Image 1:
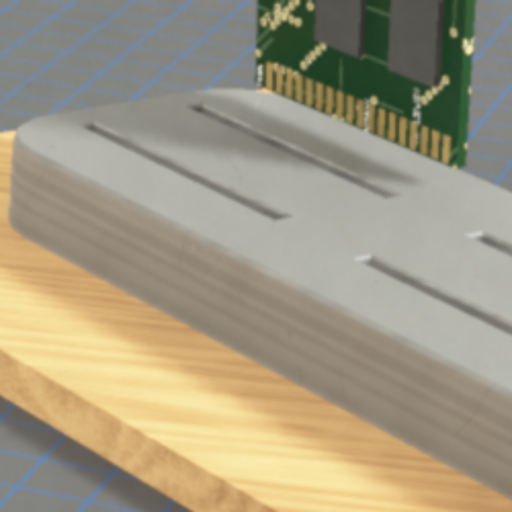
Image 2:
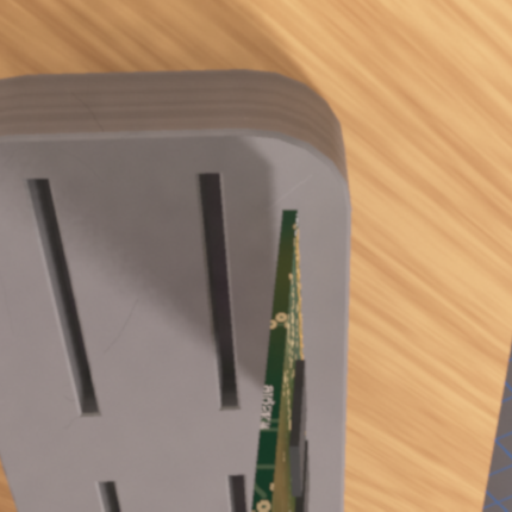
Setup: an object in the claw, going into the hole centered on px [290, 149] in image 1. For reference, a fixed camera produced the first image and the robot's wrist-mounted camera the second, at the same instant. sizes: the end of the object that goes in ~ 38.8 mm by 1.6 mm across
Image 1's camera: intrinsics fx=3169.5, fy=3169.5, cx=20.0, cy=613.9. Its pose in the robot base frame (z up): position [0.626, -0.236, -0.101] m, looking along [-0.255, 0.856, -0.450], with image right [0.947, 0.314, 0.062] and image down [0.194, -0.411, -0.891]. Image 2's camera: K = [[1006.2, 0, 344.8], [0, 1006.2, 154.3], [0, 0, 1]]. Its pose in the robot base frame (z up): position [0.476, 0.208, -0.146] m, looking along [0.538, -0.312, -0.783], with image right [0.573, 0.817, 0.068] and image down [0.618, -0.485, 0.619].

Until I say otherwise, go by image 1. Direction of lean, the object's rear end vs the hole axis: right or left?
left
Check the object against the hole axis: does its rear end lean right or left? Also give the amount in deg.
left, 4 degrees
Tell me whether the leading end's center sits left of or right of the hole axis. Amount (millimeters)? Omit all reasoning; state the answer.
right, 8.2 mm
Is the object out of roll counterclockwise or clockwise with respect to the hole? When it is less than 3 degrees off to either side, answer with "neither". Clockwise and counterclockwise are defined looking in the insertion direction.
neither
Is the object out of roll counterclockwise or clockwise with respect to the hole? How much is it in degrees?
counterclockwise, 1 degree
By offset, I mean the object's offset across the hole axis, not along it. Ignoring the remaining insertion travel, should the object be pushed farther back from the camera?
No.
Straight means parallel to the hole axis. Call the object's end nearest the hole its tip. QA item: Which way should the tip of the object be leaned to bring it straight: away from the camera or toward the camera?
The tip should be leaned 3° toward the camera.
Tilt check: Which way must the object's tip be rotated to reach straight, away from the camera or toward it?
The tip must be rotated 3° toward the camera.
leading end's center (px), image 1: (357, 125)
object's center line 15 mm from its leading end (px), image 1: (361, 13)
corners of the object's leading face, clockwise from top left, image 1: (255, 86), (264, 83), (465, 167), (455, 170)
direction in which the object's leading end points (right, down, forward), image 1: [0.01, 0.87, 0.49]
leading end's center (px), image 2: (295, 332)
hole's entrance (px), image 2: (220, 303)
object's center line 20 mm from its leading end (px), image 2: (284, 478)
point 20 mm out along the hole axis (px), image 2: (214, 446)
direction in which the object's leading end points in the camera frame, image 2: [0.02, -0.62, 0.79]
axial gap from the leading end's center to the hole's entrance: 2.7 mm
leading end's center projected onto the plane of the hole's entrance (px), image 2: (294, 315)
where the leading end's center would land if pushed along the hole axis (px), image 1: (354, 145)
